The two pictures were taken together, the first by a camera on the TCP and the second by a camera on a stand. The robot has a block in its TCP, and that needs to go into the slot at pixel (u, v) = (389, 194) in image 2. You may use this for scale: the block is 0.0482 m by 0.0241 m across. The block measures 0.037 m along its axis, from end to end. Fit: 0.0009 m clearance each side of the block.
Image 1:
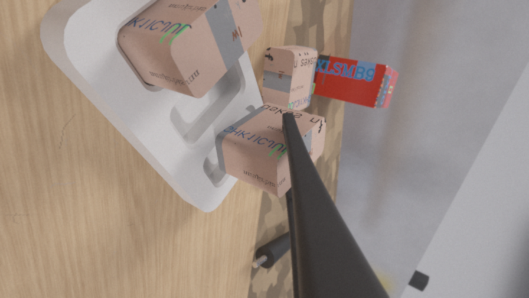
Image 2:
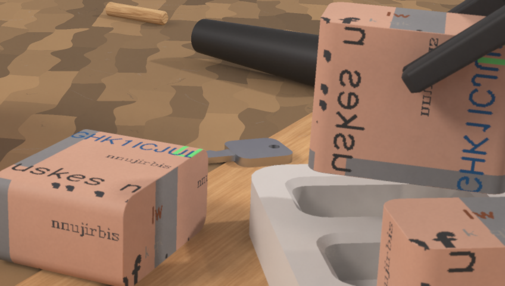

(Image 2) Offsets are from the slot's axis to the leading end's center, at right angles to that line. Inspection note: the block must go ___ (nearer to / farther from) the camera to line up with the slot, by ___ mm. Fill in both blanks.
Farther from, 15.0 mm

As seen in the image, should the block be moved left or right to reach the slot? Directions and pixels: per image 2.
Left

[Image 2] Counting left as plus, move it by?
4.0 mm

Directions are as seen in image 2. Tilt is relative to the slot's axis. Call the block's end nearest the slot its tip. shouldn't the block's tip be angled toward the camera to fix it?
yes

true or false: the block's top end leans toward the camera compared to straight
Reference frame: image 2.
true

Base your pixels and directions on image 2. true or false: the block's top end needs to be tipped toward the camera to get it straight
false

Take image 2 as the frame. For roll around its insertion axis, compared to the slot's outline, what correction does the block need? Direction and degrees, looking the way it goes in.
Counterclockwise 20°
